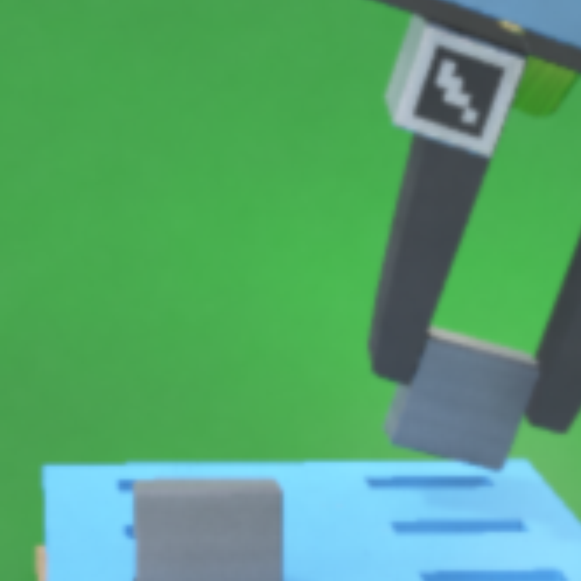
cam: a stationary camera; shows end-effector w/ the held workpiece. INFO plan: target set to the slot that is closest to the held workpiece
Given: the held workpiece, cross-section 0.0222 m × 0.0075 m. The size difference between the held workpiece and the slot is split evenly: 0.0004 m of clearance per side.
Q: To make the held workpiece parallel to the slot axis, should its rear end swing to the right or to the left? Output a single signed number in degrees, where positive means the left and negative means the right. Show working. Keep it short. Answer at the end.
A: Leading end at (441, 452)
20 mm back along its center line: (479, 350)
If it were straight, that would be at (445, 341)
The difference has a component of 34.3 px to the right
At about 5.65 px/mm, that's 34.3 / 5.65 = 6.1 mm
Its rear end leans asin(6.1 / 20) = 18° that way, so its leading end points to the left
Answer: 18
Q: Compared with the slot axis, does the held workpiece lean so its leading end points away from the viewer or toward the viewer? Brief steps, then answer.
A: If it were straight, the held workpiece would be seen about 76° from end-on
It's seen about 73° from end-on
Its rear end leans 76 - 73 = 3° toward the viewer, so its leading end points away from the viewer
Answer: Away
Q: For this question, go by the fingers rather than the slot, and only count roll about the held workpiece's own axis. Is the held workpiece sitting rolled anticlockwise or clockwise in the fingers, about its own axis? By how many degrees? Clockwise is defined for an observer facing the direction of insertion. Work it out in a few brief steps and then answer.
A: Across its leading end, its midline runs from (388, 438) to (493, 465)
Square in the fingers, that would run from (387, 435) to (494, 469)
So it's rolled about 9° anticlockwise
Answer: Anticlockwise, 9°
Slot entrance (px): (429, 482)
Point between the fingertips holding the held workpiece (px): (464, 393)
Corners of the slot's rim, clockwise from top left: (363, 477), (487, 475), (496, 487), (370, 488)
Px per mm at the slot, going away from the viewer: 1.4
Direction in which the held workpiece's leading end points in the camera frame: [-0.33, 0.85, 0.41]
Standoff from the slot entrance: 5.3 mm
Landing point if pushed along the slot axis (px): (440, 481)
